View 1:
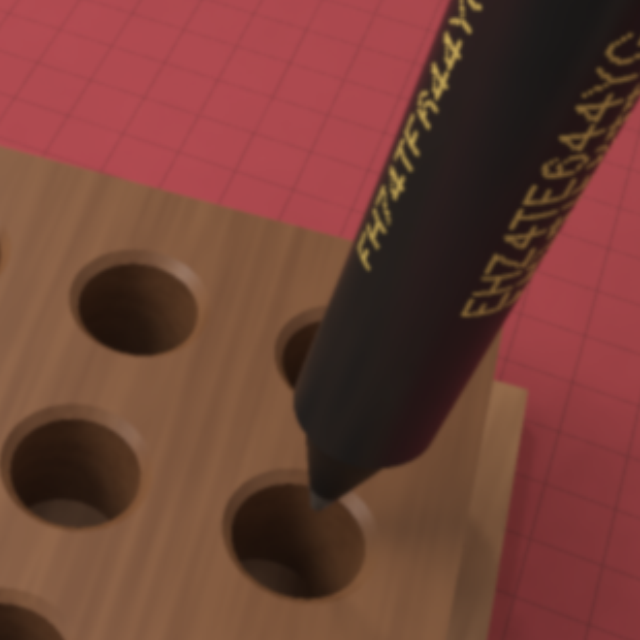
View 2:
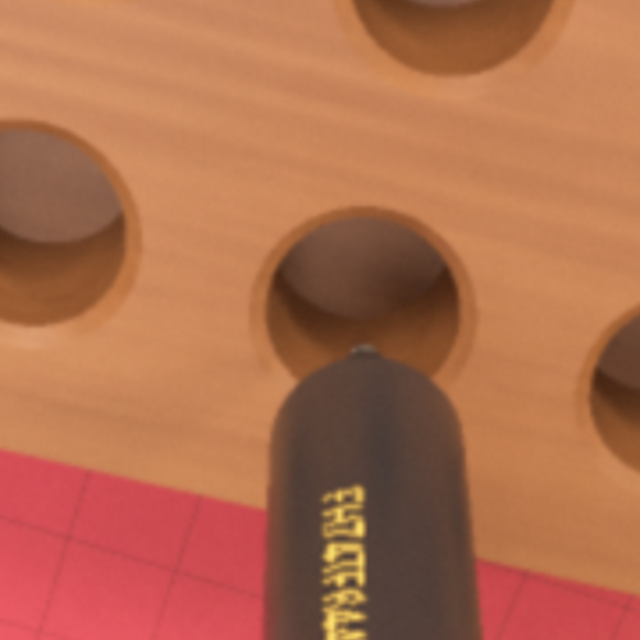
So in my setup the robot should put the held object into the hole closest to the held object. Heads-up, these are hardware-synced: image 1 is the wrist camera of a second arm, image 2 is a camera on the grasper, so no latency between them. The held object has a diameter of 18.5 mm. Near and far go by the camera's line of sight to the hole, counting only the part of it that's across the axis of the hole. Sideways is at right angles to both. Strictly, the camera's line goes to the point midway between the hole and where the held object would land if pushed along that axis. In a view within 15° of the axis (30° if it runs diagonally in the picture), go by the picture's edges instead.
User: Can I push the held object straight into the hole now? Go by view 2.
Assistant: Yes. It's lined up and straight, so guide it straight in.
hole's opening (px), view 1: [300, 534]
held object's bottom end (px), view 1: [317, 505]
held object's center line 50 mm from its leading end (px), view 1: [443, 250]
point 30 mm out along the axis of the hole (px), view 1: [362, 412]
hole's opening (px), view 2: [363, 319]
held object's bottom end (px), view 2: [364, 353]
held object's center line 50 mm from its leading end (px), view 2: [370, 585]
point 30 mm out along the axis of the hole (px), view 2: [365, 444]
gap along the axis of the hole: 8 mm
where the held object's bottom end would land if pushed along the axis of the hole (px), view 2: [363, 322]
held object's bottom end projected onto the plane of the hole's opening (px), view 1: [303, 534]
